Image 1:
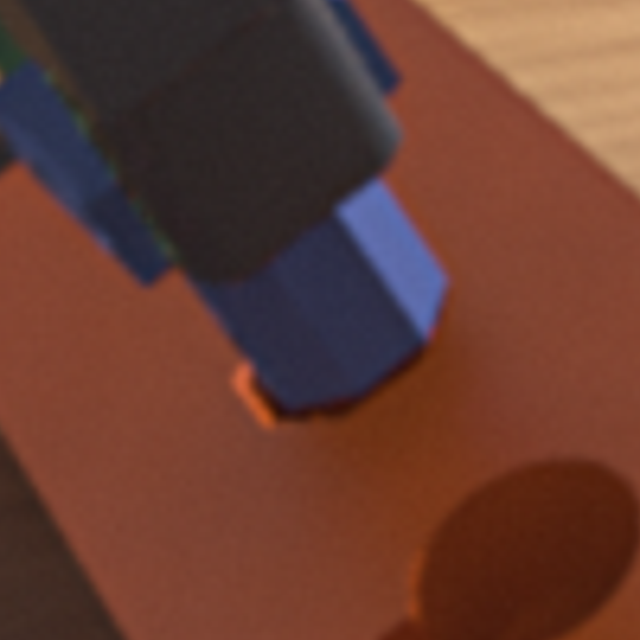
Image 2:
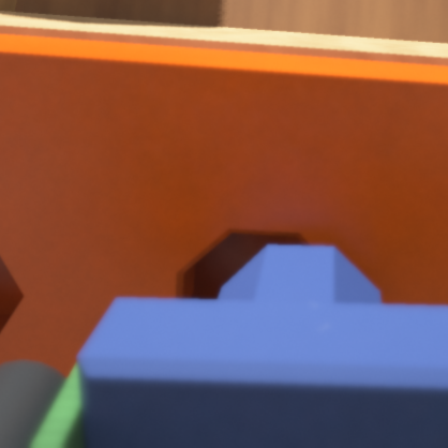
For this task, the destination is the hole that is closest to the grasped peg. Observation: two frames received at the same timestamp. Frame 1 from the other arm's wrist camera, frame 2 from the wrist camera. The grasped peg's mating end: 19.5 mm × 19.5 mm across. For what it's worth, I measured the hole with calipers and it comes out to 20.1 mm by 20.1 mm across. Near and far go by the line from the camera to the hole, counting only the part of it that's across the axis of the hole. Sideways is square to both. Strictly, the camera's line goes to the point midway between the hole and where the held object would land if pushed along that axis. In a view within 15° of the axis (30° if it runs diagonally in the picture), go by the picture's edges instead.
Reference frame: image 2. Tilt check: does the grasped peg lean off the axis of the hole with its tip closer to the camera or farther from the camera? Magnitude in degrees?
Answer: 1 degree closer
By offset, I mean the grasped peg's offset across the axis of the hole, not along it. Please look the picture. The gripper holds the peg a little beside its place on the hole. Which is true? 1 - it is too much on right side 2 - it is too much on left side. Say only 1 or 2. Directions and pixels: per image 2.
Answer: 1
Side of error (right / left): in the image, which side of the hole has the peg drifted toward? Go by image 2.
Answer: Right
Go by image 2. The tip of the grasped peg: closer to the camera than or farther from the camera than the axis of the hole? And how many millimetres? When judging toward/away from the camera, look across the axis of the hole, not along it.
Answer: 0.7 mm closer
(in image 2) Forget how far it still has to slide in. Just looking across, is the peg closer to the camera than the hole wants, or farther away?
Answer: closer
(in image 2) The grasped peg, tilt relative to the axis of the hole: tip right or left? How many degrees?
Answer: 4 degrees right
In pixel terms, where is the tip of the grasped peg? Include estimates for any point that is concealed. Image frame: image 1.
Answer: [352, 330]
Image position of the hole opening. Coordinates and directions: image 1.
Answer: [339, 338]
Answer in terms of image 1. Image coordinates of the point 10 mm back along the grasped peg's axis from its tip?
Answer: [300, 257]
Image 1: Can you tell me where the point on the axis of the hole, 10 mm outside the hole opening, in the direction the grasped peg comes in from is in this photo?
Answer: [293, 267]
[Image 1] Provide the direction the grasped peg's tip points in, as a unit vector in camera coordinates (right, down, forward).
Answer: [0.48, 0.75, 0.46]
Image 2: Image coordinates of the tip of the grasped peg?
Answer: [300, 317]
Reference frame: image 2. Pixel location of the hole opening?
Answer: [258, 310]
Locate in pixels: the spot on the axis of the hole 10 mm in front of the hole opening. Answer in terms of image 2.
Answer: [256, 347]
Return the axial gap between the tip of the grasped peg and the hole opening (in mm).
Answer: 3.7
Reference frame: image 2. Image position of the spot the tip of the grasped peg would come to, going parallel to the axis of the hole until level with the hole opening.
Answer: [299, 305]
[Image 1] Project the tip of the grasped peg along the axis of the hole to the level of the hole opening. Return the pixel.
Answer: [369, 356]
